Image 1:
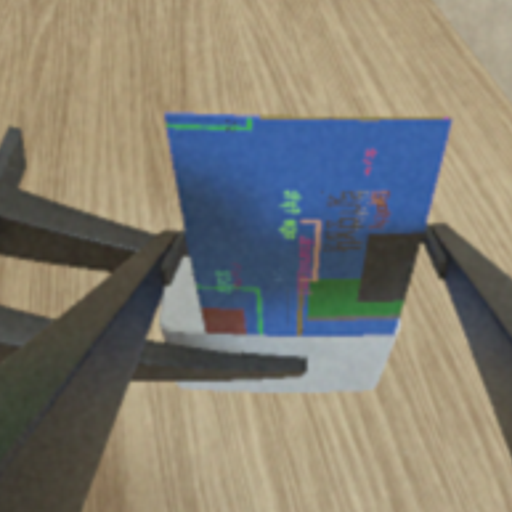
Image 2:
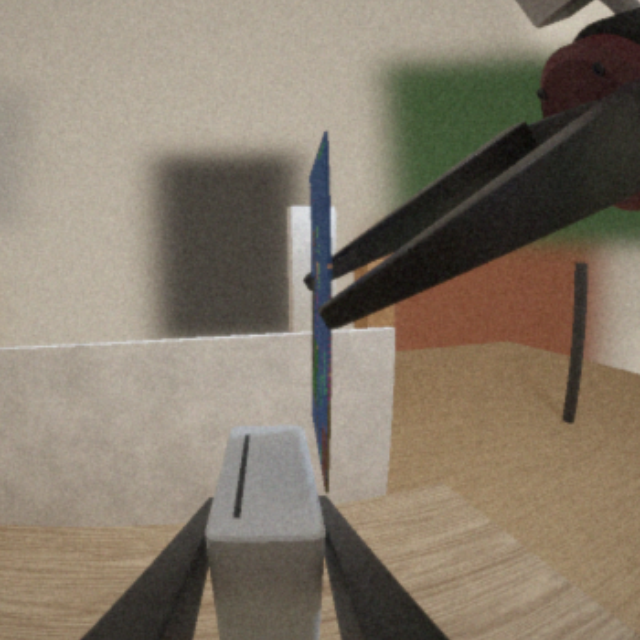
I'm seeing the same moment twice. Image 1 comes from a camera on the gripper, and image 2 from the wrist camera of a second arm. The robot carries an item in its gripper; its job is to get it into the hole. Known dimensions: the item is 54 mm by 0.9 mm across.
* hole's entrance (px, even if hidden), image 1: (279, 277)
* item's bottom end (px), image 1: (300, 335)
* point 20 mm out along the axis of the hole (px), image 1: (281, 240)
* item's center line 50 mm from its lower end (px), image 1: (304, 234)
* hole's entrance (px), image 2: (243, 468)
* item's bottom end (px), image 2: (318, 447)
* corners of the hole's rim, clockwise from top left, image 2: (245, 434), (250, 434), (240, 516), (232, 516)
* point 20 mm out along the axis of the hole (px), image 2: (240, 405)
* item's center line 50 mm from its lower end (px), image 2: (319, 283)
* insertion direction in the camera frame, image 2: [0.02, 0.99, 0.14]
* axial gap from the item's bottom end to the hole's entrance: 3.8 mm
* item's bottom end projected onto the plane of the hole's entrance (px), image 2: (318, 458)
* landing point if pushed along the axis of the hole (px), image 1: (299, 341)

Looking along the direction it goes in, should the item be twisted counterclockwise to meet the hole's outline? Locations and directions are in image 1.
Yes.

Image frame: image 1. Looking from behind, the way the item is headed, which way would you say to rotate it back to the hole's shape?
Counterclockwise.

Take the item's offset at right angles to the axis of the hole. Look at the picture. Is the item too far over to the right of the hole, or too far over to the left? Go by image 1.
right

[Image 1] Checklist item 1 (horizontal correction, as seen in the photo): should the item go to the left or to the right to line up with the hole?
Left

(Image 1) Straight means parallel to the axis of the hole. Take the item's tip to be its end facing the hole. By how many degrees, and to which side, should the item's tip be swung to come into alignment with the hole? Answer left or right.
2 degrees, left

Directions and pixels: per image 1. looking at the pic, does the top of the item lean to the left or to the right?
left

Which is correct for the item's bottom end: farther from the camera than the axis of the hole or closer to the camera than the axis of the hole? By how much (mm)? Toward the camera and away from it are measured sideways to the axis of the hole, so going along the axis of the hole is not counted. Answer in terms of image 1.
closer, 22.6 mm

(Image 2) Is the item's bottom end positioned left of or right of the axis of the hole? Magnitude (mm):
right, 23.1 mm

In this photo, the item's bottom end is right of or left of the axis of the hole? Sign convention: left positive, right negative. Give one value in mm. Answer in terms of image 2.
-23.1
